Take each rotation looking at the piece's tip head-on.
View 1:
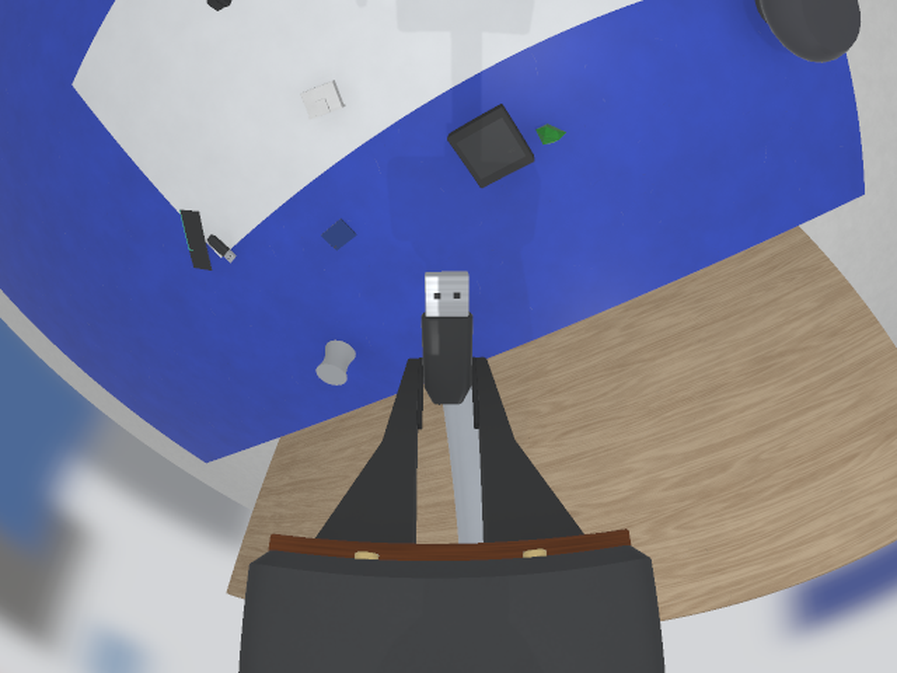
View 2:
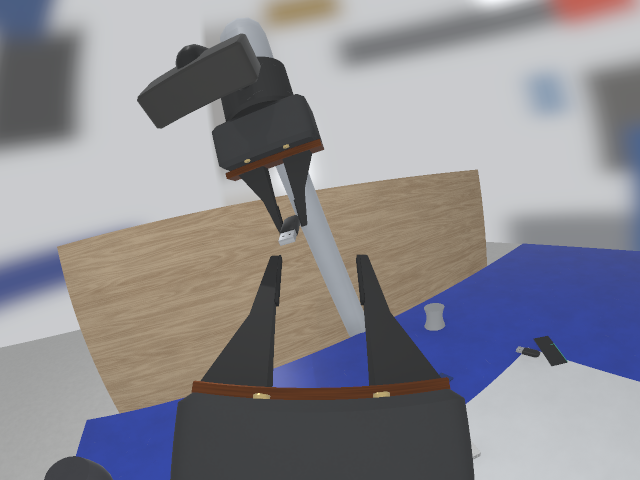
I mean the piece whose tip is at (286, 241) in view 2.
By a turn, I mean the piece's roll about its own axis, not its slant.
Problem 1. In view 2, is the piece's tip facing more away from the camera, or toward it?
toward
